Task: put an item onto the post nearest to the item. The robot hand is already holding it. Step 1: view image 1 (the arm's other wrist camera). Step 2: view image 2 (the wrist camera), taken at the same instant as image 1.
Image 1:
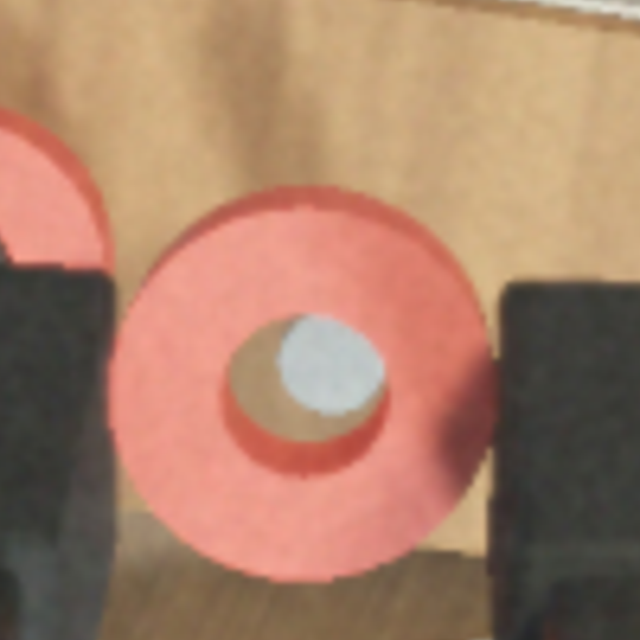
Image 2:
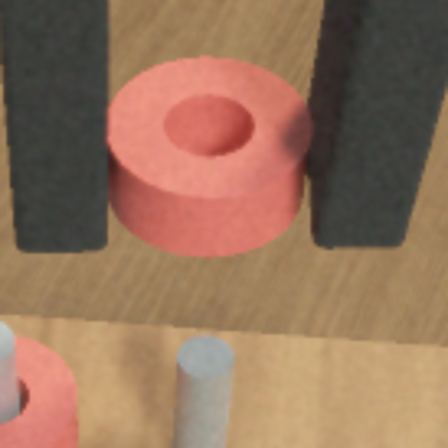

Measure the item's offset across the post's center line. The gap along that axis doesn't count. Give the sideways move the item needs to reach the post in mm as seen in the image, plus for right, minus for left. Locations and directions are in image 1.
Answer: +1 mm

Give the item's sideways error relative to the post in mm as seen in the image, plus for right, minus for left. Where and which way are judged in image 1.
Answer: -1 mm

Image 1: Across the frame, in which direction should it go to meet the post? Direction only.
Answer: right

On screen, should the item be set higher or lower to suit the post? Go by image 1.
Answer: lower

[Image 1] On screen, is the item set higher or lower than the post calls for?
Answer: higher
